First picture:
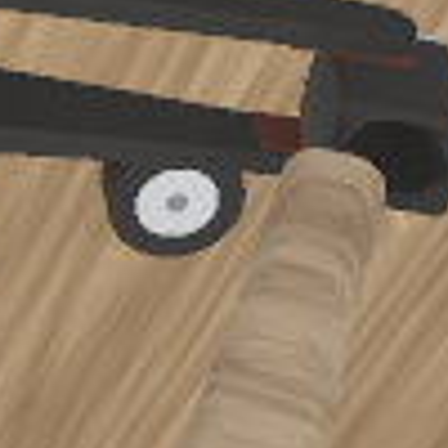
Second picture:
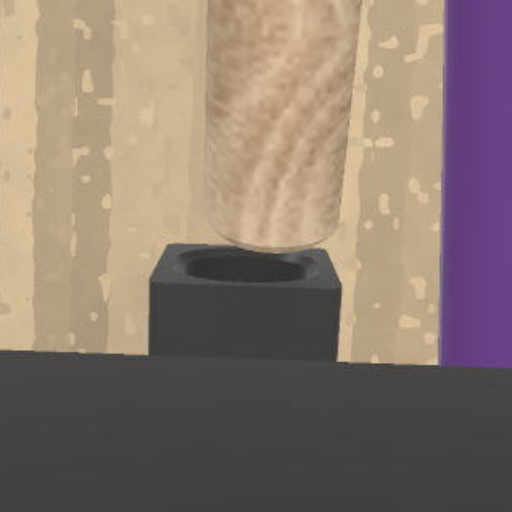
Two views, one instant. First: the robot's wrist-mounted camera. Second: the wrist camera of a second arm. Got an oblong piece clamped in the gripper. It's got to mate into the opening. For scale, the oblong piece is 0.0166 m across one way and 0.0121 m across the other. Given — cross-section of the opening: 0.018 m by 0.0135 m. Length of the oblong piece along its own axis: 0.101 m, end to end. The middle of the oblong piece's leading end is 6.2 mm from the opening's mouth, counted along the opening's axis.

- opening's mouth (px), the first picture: (396, 161)
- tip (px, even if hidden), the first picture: (334, 181)
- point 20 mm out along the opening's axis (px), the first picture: (416, 234)
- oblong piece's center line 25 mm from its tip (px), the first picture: (307, 269)
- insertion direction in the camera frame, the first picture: [-0.05, -0.62, 0.78]
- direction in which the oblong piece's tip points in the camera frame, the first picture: [0.22, -0.56, 0.80]
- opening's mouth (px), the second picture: (246, 263)
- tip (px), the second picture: (268, 219)
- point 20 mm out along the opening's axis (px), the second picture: (253, 66)
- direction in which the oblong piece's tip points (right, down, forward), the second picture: [-0.03, 0.84, 0.55]
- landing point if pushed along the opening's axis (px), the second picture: (266, 284)
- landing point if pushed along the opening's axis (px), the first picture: (329, 159)

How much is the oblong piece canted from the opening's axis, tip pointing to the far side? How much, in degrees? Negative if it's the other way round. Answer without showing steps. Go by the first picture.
7.3

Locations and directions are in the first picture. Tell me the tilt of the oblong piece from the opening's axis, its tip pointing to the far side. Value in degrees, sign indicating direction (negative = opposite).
7.3

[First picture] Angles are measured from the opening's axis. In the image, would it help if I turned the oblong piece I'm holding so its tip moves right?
No

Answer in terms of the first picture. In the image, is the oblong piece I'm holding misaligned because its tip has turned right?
Yes

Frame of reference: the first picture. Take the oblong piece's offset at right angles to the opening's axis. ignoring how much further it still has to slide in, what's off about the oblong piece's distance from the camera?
it's too close

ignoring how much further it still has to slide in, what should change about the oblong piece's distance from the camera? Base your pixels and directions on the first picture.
make it farther

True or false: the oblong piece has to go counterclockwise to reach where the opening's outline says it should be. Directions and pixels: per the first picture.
False.

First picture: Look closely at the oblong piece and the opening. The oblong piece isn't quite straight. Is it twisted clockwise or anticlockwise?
anticlockwise

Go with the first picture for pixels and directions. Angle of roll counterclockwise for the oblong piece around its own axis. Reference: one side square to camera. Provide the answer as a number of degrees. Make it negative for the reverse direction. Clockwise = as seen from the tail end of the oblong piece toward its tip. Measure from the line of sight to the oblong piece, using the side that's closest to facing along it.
3.9

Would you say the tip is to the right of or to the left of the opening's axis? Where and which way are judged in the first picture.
left

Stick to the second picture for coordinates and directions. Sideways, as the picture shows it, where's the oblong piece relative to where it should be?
Too far right
